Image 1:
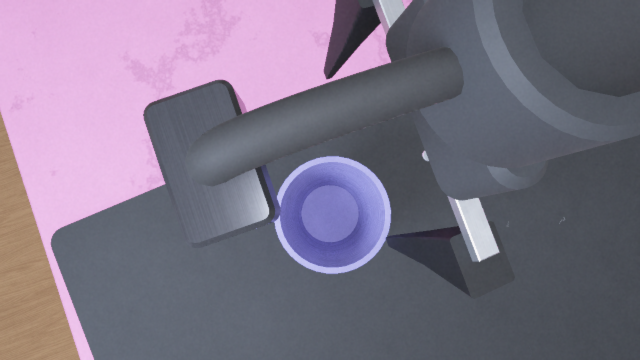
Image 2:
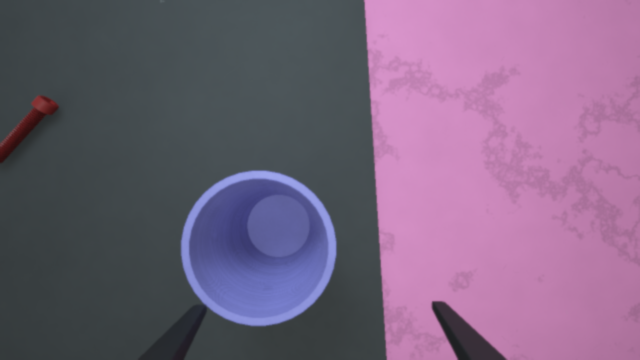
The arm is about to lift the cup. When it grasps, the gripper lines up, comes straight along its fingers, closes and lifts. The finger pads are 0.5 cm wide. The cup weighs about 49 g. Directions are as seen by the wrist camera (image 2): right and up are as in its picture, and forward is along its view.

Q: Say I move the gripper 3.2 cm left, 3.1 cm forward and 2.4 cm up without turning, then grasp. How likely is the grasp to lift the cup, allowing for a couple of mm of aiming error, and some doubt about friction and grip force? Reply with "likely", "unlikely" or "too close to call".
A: likely

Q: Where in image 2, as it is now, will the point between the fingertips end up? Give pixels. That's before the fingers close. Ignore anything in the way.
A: (264, 240)

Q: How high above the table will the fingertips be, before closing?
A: 4.1 cm

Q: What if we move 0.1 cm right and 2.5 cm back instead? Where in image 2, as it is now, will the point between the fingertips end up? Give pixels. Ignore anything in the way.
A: (321, 334)

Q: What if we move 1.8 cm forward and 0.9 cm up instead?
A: (319, 273)
